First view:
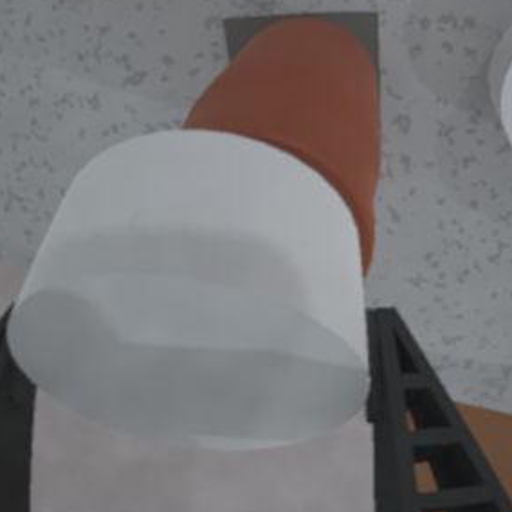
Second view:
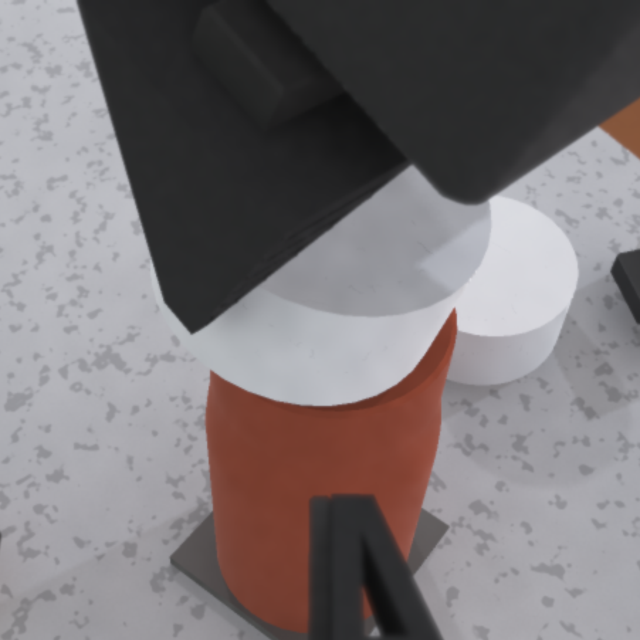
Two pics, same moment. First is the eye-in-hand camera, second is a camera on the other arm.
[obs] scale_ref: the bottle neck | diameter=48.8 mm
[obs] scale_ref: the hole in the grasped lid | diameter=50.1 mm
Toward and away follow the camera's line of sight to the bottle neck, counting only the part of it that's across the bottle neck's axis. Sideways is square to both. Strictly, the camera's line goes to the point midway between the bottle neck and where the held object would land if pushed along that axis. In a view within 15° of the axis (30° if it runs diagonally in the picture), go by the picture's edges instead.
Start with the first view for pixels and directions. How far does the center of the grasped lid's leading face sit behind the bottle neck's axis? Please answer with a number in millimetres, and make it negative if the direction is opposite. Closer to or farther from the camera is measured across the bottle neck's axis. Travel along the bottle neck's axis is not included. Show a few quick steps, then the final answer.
The first view: leading end at [206, 254], bottle neck at [249, 244]
The second view: leading end at [297, 280], bottle neck at [332, 310]
Let g be the gap along the axis, d the offset away from the first view's camera, and s the offset to the right in the first view
s ≈ -6.8 mm
In the first view it looks 4.3 mm out along the axis: 0.62 g + 0.78 d + 0.04 s = 4.3
In the second view it looks 5.0 mm out along the axis: 0.64 g - 0.66 d + 0.4 s = 5.0
Solving: g = 10.0 mm, d = -2.0 mm
Final answer: -2.0

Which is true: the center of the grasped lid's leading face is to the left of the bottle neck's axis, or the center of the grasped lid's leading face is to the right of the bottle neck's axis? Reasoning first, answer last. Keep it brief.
Leading end at [206, 254], bottle neck at [249, 244]
Gap along the axis ≈ 9.9 mm
Pushed straight on, it lands at [220, 224]
Its miss has a component of 34.7 px to the left
Scale that way ≈ 5.12 px/mm
Offset = 34.7 / 5.12 = 6.8 mm
Final answer: left

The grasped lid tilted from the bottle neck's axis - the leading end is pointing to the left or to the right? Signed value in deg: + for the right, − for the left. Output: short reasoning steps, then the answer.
Leading end at [206, 254]
20 mm back along its center line: [189, 352]
If it were straight, that would be at [171, 336]
The difference has a component of 22.1 px to the right
At about 6.59 px/mm, that's 22.1 / 6.59 = 3.4 mm
Its tail end leans asin(3.4 / 20) = 10° that way, so its leading end points to the left
Final answer: -10

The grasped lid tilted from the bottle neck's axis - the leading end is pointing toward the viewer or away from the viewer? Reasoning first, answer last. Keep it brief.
Leading end at [206, 254]
20 mm back along its center line: [189, 352]
If it were straight, that would be at [171, 336]
The difference has a component of 10.9 px away from the viewer
At about 4.01 px/mm, that's 10.9 / 4.01 = 2.7 mm
Its tail end leans asin(2.7 / 20) = 8° that way, so its leading end points toward the viewer
Final answer: toward

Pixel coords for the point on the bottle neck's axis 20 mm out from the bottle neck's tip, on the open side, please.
[225, 315]

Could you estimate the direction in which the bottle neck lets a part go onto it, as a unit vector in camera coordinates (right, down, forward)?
[0.15, -0.60, 0.78]

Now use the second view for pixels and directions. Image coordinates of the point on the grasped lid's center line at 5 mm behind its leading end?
[304, 263]

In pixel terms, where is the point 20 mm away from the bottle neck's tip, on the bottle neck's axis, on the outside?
[338, 238]

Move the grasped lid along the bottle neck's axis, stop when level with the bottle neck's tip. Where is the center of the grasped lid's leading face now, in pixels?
[296, 314]
